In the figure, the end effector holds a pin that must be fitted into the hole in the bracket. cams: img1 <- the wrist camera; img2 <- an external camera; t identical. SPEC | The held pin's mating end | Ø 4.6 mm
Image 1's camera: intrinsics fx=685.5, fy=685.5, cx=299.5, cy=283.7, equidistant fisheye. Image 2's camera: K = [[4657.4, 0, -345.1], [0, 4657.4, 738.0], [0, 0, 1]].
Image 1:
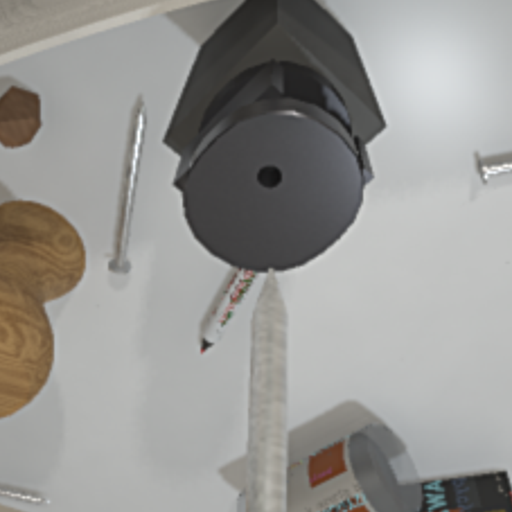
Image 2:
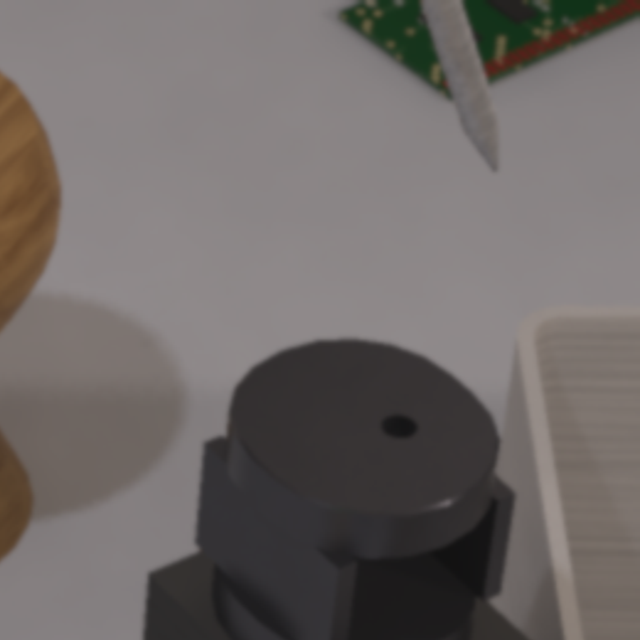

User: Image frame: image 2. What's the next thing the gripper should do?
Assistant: Tilt the pin's tail end 22° to the right and 3° toward the viewer, pivoting on its tip. Move the pin 7.9 mm to the left and 1.4 mm away from the viewer. Then slide it straight in.
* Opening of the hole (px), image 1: (269, 176)
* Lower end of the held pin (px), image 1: (271, 270)
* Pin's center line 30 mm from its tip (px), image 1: (266, 492)
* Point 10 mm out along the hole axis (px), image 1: (268, 201)
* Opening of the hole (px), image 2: (399, 426)
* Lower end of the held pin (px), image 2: (495, 170)
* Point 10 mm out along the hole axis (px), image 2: (406, 368)
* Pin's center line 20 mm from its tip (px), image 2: (452, 37)
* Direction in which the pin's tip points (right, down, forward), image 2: [0.37, 0.75, 0.55]
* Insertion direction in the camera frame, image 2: [0.01, 0.72, 0.69]
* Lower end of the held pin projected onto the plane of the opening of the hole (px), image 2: (458, 440)
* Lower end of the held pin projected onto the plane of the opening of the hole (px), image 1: (273, 139)
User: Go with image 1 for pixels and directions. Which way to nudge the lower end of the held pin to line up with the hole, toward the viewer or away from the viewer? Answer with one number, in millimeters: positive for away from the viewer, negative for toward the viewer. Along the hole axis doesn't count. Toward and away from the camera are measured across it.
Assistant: +8.0
